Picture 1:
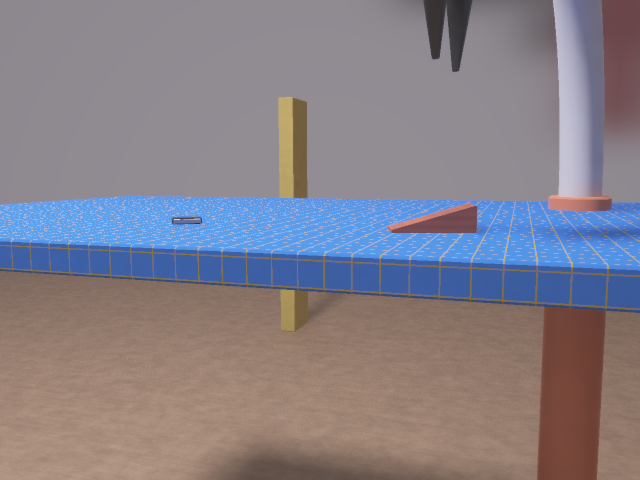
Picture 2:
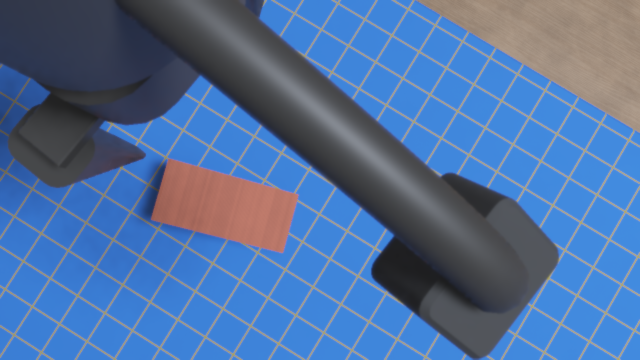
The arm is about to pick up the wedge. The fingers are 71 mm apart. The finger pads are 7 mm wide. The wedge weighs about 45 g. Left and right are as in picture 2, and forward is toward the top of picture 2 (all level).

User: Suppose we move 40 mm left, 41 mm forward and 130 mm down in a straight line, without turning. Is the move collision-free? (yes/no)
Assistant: yes
